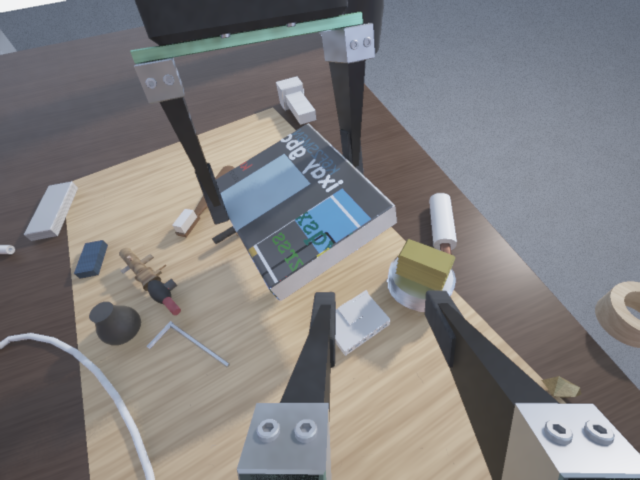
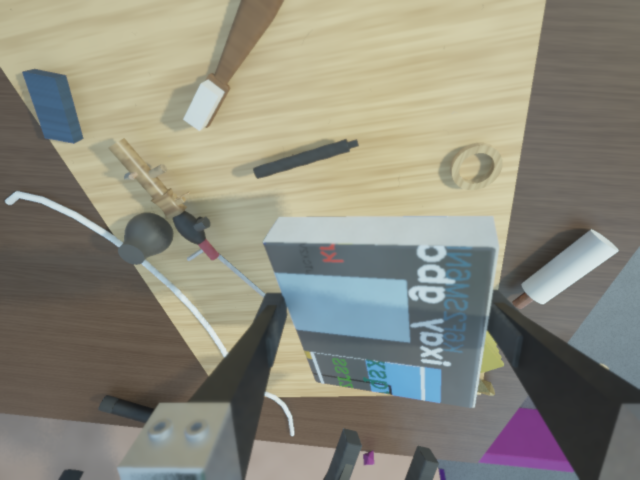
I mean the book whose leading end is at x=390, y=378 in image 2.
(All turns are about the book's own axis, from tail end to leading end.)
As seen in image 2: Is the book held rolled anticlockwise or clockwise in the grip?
Clockwise
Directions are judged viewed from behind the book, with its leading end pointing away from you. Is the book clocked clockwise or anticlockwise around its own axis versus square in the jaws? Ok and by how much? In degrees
14 deg clockwise
